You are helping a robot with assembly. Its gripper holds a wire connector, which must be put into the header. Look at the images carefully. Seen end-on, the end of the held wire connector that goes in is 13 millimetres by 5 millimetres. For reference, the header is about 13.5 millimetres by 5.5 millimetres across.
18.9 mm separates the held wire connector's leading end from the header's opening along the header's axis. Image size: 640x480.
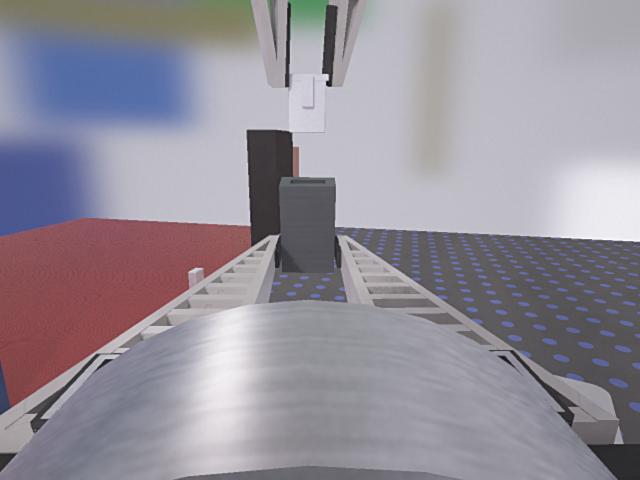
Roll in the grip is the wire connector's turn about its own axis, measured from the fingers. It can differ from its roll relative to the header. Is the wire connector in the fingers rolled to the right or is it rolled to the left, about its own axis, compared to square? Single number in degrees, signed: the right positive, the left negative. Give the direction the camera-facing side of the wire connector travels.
-21.9
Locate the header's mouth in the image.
(308, 181)
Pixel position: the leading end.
(307, 131)
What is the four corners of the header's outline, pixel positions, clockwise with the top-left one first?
(291, 179), (325, 179), (325, 183), (290, 183)
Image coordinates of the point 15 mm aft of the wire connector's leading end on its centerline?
(307, 88)
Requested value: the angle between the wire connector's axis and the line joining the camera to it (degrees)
81.8 degrees
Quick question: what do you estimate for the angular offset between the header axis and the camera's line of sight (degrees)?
74.5 degrees
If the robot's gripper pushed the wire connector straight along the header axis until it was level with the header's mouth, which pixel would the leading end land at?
(307, 181)
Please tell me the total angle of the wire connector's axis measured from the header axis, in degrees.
0.3 degrees
